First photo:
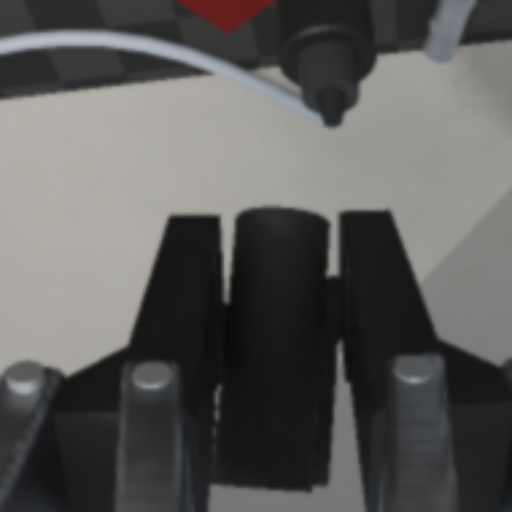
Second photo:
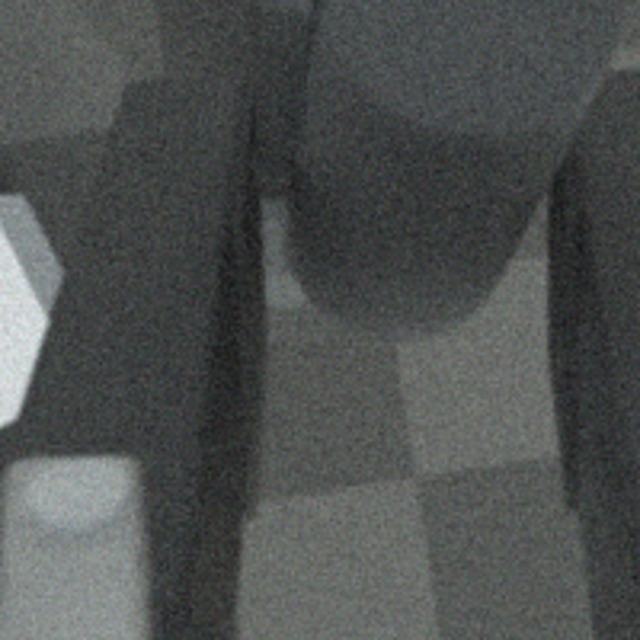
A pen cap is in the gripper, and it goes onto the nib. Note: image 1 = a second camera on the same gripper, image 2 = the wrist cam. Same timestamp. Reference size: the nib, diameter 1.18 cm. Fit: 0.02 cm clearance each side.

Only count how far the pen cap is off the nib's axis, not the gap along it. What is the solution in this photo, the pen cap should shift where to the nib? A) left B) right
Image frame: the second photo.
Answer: A
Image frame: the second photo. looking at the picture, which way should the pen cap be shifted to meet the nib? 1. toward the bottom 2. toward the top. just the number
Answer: 1
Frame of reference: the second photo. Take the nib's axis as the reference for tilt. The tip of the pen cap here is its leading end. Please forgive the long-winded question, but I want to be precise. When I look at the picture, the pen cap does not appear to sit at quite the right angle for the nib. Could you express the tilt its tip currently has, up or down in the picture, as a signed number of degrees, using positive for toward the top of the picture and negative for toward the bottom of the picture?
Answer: -17°
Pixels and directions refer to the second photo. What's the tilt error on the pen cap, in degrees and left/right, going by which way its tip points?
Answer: 6° left
